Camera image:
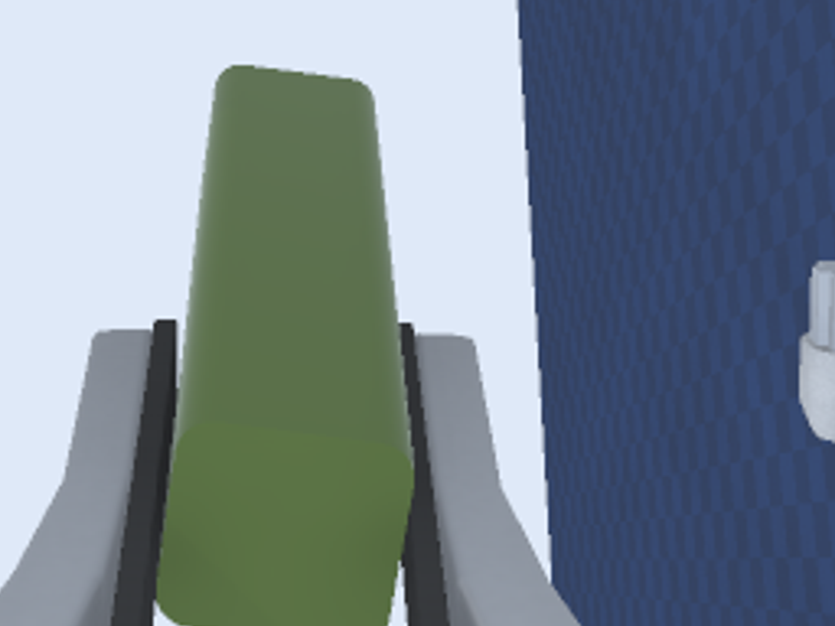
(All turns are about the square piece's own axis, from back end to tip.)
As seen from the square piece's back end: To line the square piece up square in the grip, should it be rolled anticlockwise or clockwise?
anticlockwise
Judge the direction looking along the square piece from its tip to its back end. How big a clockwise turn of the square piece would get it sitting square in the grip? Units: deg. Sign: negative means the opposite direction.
7
